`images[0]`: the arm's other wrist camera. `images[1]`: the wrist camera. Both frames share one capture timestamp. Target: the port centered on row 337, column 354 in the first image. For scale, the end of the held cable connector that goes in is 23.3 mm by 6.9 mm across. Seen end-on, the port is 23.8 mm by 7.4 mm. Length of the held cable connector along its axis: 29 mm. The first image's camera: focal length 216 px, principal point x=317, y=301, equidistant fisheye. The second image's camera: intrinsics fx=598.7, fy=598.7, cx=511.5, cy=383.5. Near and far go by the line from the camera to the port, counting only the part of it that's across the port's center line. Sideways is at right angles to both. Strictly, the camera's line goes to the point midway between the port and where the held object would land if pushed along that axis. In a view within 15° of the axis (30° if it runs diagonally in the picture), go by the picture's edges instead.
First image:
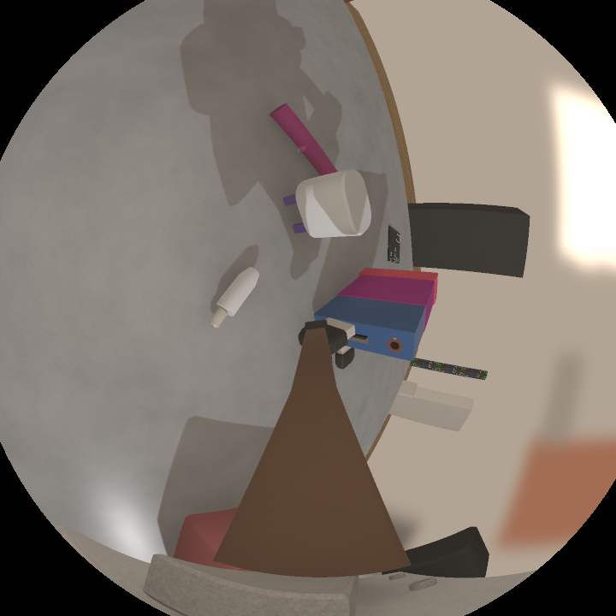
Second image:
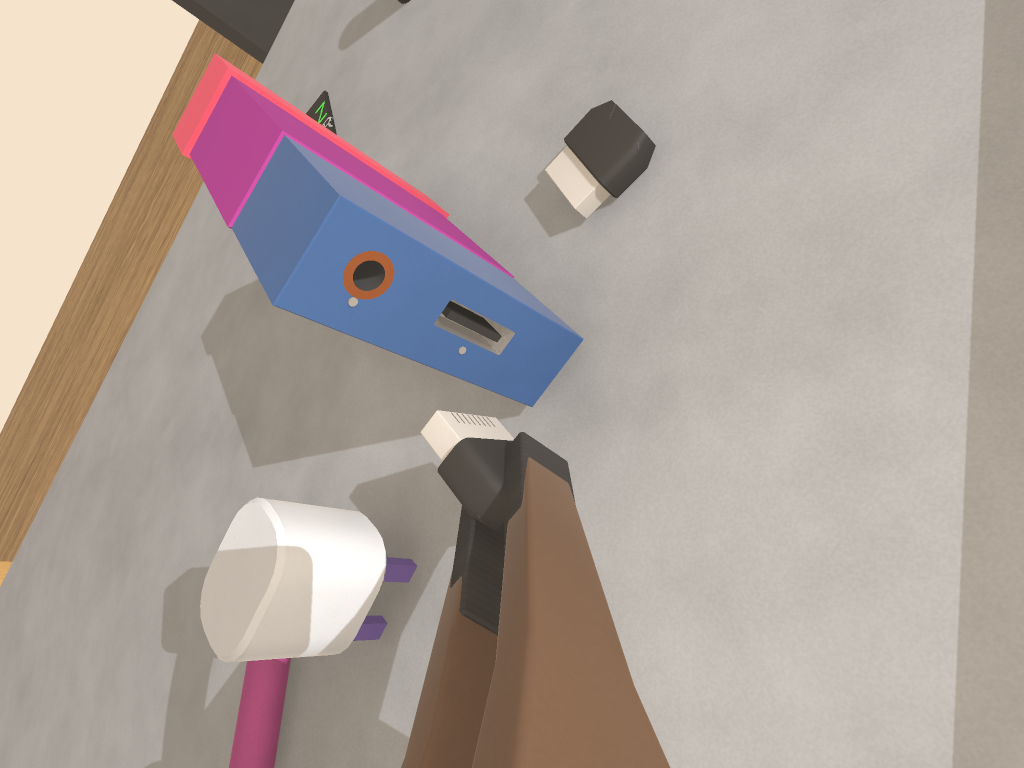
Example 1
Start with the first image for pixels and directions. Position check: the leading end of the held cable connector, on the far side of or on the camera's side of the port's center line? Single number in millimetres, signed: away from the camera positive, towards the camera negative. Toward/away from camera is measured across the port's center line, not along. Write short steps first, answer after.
The first image: leading end at x=341, y=325, port at x=354, y=337
The second image: leading end at x=460, y=424, port at x=476, y=329
Let g be the gap along the axis, d the offset away from the first image's camera, and s the offset to the right in the first image
s ≈ -12.3 mm
In the first image it looks -0.8 mm out along the axis: 0.71 g + 0.71 d + 0.04 s = -0.8
In the second image it looks -18.5 mm across the axis (right is positive): 0.92 d + 0.4 s = -18.5
Solving: g = 14.3 mm, d = -14.8 mm
So: -14.8
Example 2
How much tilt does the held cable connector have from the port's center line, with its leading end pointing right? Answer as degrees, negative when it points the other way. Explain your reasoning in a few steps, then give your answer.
Leading end at x=341, y=325
10 mm back along its center line: x=331, y=331
If it were straight, that would be at x=334, y=333
The difference has a component of 3.0 px left
At about 1.54 px/mm, that's 3.0 / 1.54 = 1.9 mm
Its tail end leans asin(1.9 / 10) = 11° that way, so its leading end points right
So: 11
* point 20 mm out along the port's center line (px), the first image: x=341, y=352
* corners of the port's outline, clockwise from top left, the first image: x=340, y=330, x=367, y=336, x=368, y=344, x=341, y=337
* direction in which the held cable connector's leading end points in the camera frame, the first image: [0.73, -0.34, 0.59]
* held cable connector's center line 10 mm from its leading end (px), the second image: x=484, y=453
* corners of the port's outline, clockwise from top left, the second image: x=451, y=298, x=515, y=332, x=499, y=355, x=433, y=324
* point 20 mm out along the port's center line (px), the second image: x=518, y=373
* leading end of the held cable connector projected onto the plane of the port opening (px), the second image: x=434, y=390
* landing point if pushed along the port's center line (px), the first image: x=351, y=315
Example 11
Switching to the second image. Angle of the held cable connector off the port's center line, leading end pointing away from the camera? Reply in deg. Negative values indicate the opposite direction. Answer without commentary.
-12
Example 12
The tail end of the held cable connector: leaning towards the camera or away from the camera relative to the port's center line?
away
